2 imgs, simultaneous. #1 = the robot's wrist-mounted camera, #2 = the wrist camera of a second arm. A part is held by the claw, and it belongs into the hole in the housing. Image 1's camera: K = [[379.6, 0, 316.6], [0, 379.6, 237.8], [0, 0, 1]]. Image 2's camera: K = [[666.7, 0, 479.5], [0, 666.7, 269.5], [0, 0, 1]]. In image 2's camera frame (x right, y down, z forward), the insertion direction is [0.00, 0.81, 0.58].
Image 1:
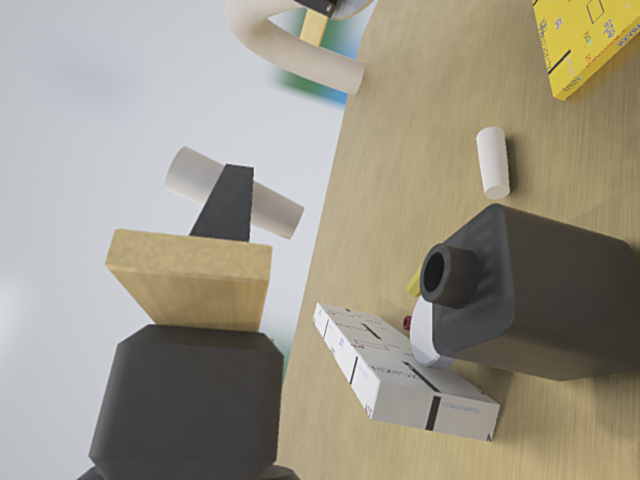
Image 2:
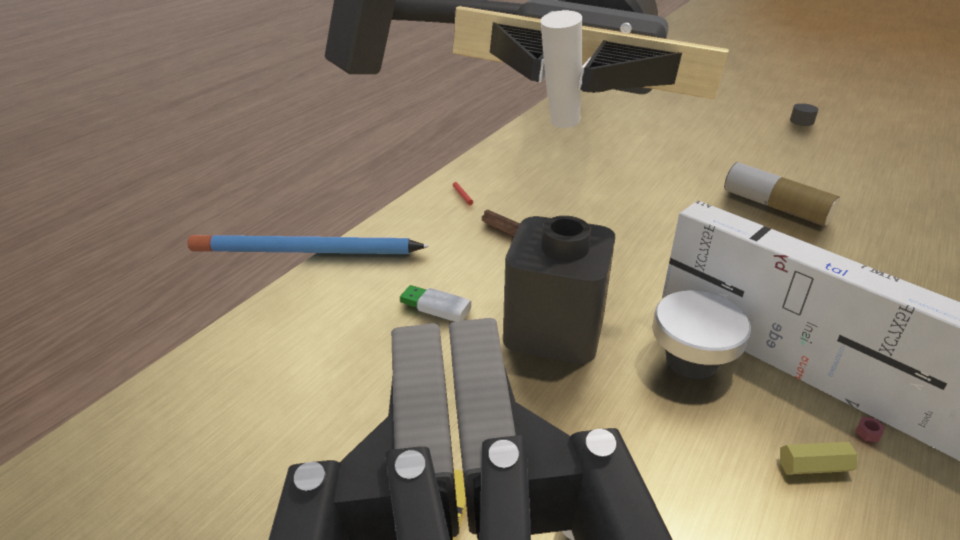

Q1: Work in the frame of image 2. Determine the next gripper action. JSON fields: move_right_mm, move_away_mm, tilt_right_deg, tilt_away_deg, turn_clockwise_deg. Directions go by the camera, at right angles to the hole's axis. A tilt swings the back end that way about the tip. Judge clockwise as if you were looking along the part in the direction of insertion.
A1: {"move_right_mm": 4.9, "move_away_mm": 2.1, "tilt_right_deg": 6, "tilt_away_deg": 8, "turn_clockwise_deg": 0}
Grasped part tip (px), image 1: (296, 223)
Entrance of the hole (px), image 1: (433, 272)
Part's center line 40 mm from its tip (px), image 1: (186, 172)
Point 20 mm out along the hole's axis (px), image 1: (383, 259)
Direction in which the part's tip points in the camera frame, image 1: [0.90, 0.41, 0.15]
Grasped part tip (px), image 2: (565, 120)
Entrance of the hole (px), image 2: (566, 227)
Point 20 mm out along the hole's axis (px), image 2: (570, 190)
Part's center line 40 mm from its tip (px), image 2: (561, 28)
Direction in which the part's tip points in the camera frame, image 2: [0.12, 0.73, 0.68]
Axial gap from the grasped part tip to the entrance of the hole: 54.1 mm
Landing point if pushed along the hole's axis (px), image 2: (556, 228)
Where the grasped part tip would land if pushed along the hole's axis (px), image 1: (439, 260)
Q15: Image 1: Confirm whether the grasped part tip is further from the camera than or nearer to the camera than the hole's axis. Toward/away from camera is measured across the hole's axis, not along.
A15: Nearer
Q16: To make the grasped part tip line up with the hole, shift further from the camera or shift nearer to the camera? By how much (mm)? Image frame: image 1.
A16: Further, 2.6 mm
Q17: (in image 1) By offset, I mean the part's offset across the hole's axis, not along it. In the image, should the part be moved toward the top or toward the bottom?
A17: Bottom
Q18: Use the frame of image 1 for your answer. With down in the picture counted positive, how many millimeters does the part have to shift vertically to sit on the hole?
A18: 4.6 mm
